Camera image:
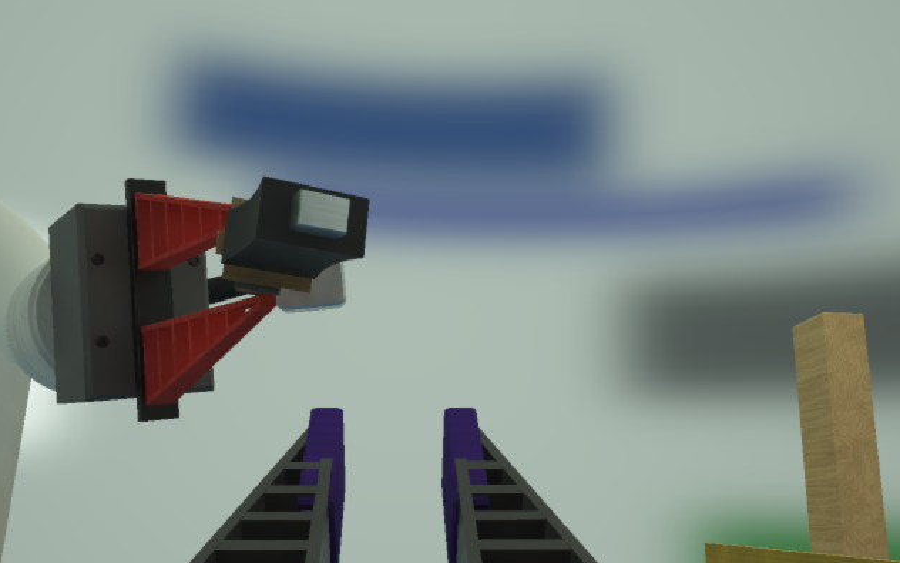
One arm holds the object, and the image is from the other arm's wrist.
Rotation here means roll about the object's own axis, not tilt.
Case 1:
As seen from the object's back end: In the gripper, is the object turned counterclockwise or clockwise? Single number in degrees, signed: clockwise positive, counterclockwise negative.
-10.9

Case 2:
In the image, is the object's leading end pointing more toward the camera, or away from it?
toward

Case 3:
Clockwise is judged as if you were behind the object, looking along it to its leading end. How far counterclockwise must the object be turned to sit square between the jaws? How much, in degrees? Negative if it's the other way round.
-10.9

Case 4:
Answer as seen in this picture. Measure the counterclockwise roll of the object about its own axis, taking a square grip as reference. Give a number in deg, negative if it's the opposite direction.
-10.9
